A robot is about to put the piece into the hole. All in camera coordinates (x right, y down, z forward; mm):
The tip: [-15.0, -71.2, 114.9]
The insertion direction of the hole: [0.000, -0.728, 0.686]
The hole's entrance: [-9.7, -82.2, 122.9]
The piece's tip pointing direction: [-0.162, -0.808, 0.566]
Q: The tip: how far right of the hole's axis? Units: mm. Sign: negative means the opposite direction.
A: -5.3
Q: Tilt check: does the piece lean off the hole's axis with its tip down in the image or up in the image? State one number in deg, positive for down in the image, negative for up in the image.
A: -8.2
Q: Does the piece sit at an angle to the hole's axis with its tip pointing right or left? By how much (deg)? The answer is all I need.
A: Left, 9.3 degrees
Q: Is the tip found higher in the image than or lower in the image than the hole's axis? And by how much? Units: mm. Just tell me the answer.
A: Lower, 1.7 mm
